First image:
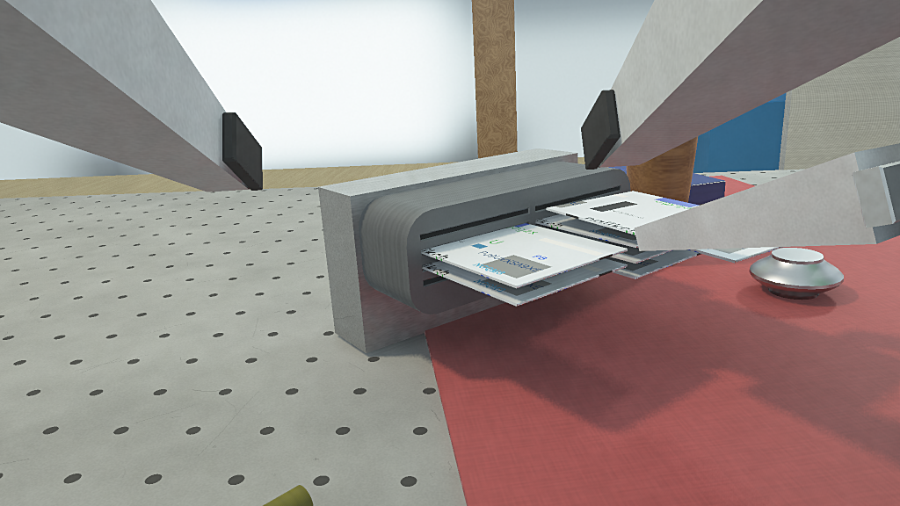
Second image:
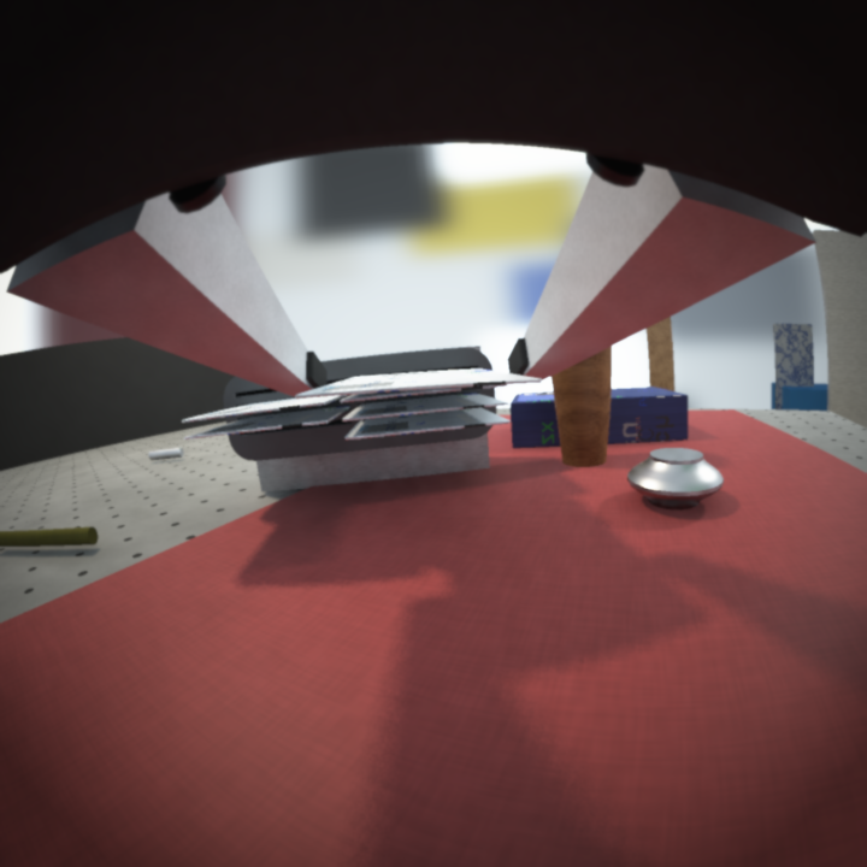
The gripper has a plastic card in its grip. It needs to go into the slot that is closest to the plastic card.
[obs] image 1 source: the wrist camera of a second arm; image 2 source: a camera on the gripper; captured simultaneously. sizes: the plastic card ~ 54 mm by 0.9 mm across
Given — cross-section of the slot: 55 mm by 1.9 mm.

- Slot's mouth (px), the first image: x=580, y=198
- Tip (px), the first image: x=591, y=199
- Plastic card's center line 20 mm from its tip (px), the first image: x=627, y=208
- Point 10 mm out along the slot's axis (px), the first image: x=598, y=201
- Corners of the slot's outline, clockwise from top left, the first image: x=537, y=206, x=620, y=186, x=619, y=190, x=537, y=211
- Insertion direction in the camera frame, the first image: [-0.60, -0.21, 0.77]
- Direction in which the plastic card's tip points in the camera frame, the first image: [-0.57, -0.25, 0.79]
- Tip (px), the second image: x=417, y=373
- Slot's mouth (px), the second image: x=417, y=373
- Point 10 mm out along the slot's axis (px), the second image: x=417, y=373
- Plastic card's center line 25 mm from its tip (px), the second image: x=417, y=375
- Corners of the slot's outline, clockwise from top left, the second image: x=356, y=377, x=476, y=366, x=476, y=370, x=357, y=381
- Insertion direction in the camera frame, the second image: [-0.08, -0.15, 0.99]
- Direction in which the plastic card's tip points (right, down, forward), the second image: [-0.04, -0.19, 0.98]
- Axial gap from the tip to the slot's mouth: 6 mm
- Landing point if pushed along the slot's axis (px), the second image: x=417, y=373
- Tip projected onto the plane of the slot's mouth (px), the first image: x=580, y=197
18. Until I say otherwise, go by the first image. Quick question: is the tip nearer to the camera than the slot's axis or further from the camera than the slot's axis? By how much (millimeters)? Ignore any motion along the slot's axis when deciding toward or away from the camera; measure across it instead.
0 mm
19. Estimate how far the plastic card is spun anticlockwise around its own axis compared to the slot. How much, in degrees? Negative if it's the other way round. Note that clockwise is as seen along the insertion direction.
-2
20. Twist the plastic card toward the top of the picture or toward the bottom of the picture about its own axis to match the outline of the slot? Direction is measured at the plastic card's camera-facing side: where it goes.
Down
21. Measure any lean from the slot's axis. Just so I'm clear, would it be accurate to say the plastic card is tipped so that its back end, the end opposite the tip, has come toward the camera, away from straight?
Yes
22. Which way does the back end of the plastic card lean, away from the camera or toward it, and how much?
Toward the camera, 2 degrees.
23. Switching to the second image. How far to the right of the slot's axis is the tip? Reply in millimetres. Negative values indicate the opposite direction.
0
